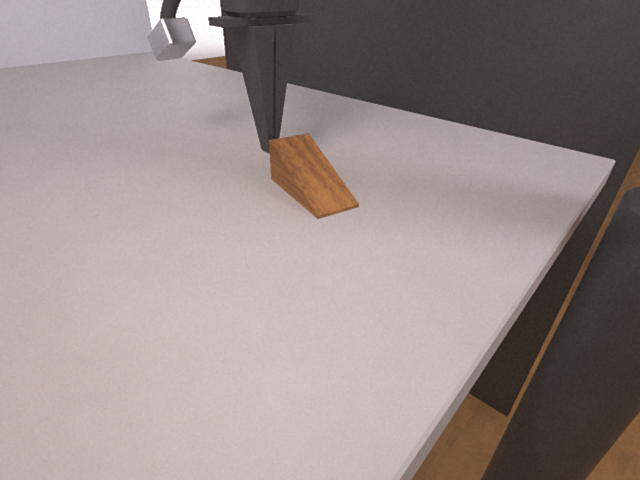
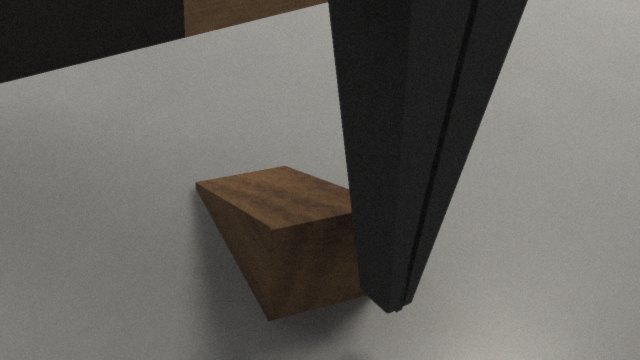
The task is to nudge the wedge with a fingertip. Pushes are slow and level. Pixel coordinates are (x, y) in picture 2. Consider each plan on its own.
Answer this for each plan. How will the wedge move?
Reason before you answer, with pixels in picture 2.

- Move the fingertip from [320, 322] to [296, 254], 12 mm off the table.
Center of mass: [291, 226]
Looking along the push, its line passes 1 mm left of the center of mass.
That leaves almost no lever to turn it.
Answer: It slides along with almost no turn.

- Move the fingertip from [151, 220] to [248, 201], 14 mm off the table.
Center of mass: [291, 226]
Looking along the push, its line passes 19 mm left of the center of mass.
Pushing on the left turns it clockwise.
Answer: It slides, and turns clockwise by about 20° (seen from above).

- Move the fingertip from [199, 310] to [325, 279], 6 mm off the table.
Center of mass: [291, 226]
Looking along the push, its line passes 23 mm right of the center of mass.
Pushing on the right turns it counterclockwise.
Answer: It slides, and turns counterclockwise by about 35° (seen from above).

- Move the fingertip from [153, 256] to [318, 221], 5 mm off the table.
Center of mass: [291, 226]
Looking along the push, its line passes 9 mm left of the center of mass.
Pushing on the left turns it clockwise.
Answer: It slides, and turns clockwise by about 25° (seen from above).

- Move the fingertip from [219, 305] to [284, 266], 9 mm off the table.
Center of mass: [291, 226]
Looking along the push, its line passes 11 mm right of the center of mass.
Pushing on the right turns it counterclockwise.
Answer: It slides, and turns counterclockwise by about 20° (seen from above).
